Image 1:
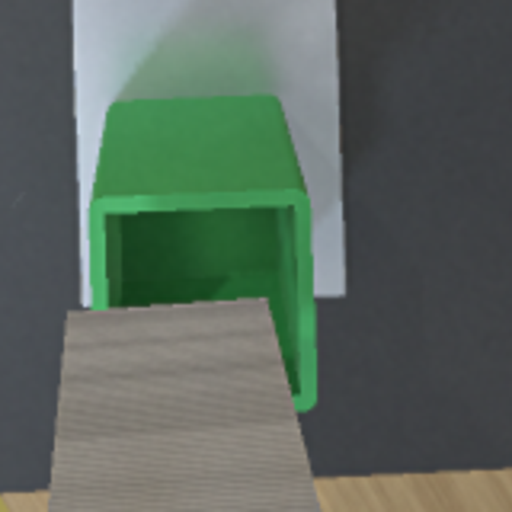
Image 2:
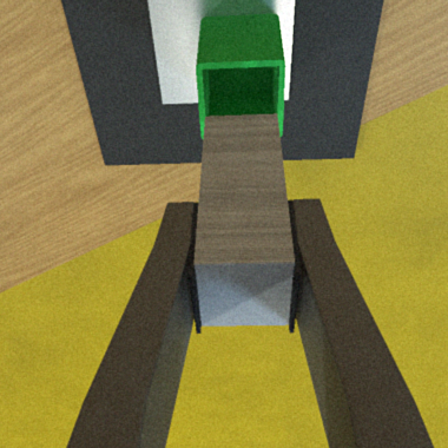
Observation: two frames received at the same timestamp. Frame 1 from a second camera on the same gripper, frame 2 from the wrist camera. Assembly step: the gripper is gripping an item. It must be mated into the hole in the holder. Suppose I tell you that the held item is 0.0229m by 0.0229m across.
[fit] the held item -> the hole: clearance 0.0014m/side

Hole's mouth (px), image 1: [202, 304]
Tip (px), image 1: [170, 403]
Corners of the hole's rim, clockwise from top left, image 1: [104, 213], [295, 205], [301, 395], [110, 404]
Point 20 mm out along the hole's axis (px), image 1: [208, 403]
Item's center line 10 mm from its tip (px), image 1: [175, 466]
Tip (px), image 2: [241, 146]
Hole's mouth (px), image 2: [241, 103]
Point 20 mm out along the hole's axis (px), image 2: [241, 136]
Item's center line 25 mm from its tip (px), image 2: [242, 192]
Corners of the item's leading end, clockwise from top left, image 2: [205, 116], [277, 113], [274, 174], [209, 176]
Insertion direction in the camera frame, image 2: [0.03, -0.76, 0.64]
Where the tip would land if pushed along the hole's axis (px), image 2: [241, 114]
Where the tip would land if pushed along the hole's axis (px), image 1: [171, 305]
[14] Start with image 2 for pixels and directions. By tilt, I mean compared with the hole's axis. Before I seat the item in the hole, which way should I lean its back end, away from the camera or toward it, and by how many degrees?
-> Away from the camera, by 2.9 degrees.
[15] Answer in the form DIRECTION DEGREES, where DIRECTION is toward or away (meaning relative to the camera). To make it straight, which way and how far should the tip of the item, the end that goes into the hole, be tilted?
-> toward 2.9
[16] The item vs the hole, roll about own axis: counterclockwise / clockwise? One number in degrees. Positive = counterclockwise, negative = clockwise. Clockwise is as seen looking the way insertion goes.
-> 0.0
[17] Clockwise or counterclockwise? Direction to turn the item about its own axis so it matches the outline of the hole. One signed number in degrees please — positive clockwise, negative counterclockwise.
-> 0.0
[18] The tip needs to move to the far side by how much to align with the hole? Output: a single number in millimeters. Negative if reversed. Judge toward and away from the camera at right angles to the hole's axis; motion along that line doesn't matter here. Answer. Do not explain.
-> -4.3
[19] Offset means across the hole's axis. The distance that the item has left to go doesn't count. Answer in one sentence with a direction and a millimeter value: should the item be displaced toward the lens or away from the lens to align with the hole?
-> It should be displaced 4.3 mm toward the lens.
